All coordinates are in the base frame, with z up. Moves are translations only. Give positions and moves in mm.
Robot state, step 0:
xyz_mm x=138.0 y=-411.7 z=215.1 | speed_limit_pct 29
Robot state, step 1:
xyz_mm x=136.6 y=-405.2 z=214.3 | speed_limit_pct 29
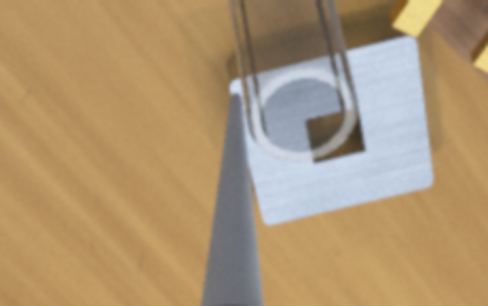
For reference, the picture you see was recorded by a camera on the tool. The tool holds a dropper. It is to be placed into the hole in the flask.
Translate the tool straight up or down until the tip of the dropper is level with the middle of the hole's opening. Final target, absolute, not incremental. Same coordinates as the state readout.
x=136.6 y=-405.2 z=214.0

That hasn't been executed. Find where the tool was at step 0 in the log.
x=138.0 y=-411.7 z=215.1

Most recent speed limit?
29%

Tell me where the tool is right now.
x=136.6 y=-405.2 z=214.3
